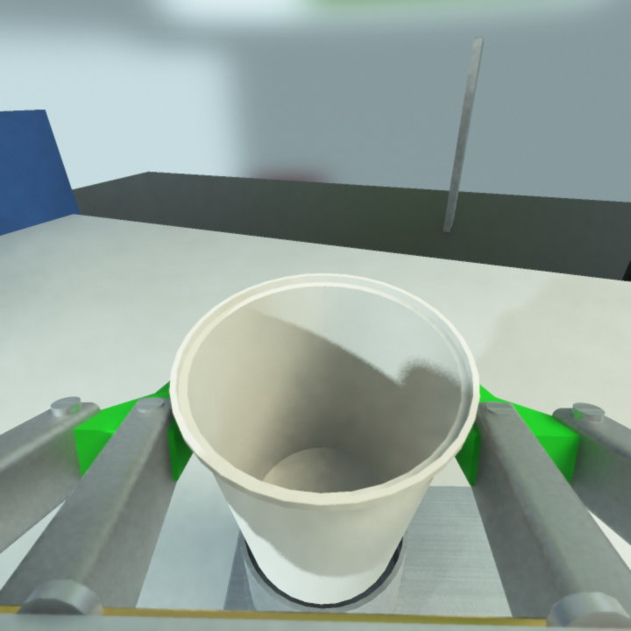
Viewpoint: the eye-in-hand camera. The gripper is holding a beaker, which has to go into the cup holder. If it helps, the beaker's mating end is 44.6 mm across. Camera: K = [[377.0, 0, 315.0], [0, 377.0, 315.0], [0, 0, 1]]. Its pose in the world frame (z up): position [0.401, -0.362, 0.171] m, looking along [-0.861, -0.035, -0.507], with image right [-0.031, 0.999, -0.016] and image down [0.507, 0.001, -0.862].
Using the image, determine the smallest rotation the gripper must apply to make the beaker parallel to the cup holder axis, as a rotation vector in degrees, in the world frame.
[1, -9, 0]

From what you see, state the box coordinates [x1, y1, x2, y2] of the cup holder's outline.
[244, 452, 403, 607]

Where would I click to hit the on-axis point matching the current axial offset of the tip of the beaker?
(323, 507)

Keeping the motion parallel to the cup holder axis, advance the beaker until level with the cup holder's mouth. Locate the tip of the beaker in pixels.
(322, 522)

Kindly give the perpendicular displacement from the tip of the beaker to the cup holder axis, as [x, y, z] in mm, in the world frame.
[-2.0, 0.2, 0.0]

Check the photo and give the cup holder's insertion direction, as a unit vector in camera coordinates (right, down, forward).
[0.02, 0.86, 0.51]

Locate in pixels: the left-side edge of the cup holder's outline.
(245, 516)

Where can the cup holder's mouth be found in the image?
(323, 516)

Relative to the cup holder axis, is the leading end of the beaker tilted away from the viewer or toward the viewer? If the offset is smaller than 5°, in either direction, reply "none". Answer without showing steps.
away

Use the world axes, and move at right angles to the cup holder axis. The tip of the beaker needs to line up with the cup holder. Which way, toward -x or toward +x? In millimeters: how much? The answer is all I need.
2 mm -x

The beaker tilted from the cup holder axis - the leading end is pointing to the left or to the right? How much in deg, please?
0.5° left

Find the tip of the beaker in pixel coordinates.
(322, 513)

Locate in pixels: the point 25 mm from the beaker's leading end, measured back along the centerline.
(322, 470)

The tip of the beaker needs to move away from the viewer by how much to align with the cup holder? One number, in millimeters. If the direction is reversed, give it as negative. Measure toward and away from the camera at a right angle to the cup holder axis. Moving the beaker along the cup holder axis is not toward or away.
2

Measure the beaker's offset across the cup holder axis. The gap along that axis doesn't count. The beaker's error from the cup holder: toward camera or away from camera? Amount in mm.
Toward camera, 2 mm.

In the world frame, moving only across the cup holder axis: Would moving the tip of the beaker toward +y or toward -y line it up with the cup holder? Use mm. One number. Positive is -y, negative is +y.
0
